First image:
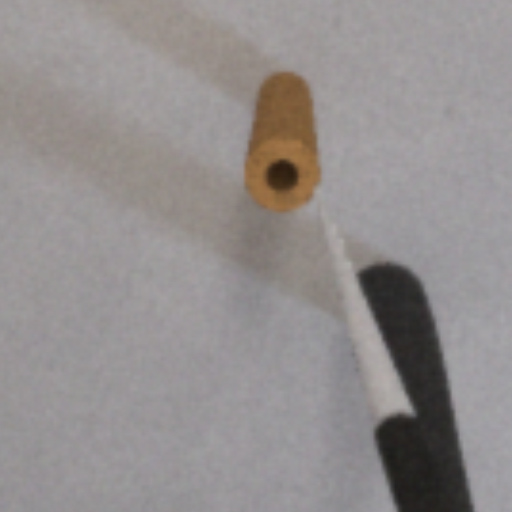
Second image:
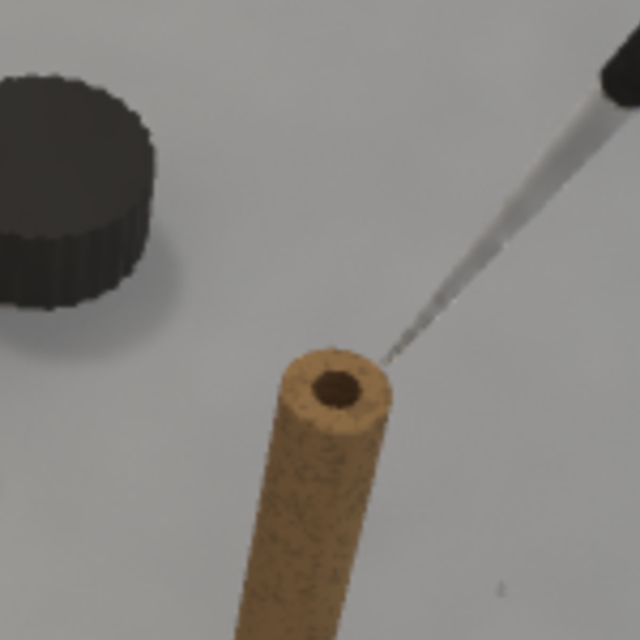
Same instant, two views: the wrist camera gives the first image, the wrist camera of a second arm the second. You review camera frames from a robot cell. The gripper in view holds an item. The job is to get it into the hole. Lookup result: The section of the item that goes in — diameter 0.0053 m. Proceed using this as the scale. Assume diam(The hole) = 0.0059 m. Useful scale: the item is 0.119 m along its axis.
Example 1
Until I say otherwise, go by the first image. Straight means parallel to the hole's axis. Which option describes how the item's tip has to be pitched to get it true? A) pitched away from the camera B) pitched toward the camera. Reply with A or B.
A
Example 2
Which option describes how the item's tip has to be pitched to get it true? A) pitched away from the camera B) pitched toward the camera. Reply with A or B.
A
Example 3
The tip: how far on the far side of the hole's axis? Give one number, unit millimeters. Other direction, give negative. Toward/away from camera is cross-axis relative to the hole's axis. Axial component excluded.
2
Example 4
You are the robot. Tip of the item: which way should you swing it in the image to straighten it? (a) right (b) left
a
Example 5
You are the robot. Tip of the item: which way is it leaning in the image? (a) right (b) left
b
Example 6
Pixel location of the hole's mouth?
(282, 176)
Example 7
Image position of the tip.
(315, 189)
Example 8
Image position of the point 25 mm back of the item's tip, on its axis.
(345, 278)
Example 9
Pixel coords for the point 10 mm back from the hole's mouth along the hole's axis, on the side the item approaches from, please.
(281, 192)
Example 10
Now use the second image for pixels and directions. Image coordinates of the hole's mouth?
(336, 389)
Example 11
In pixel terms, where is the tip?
(385, 362)
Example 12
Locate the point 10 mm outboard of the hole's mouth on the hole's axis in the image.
(348, 334)
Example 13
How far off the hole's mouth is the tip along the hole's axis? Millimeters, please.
3 mm
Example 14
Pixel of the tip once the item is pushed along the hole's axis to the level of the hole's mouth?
(382, 377)
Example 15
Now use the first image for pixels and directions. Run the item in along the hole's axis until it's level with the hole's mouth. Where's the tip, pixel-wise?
(314, 184)
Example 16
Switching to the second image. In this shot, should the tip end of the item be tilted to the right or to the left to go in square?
It should be tilted to the right.
